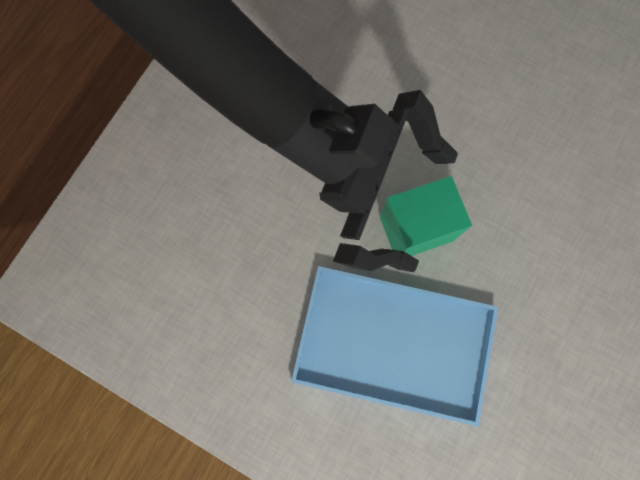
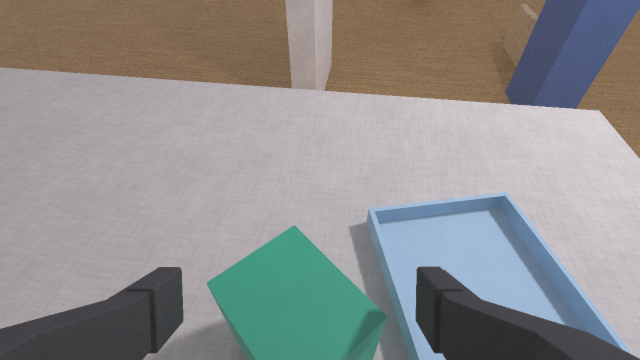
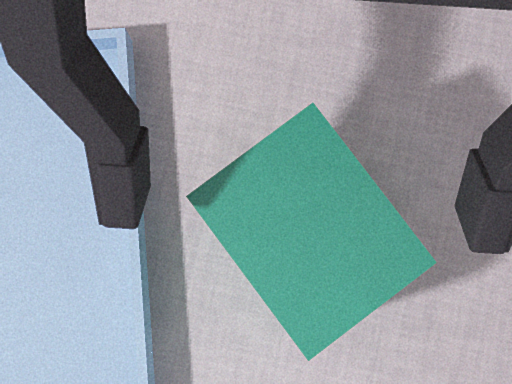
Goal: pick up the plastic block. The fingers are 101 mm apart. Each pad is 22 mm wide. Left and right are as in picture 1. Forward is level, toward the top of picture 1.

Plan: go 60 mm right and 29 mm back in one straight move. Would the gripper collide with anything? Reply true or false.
false
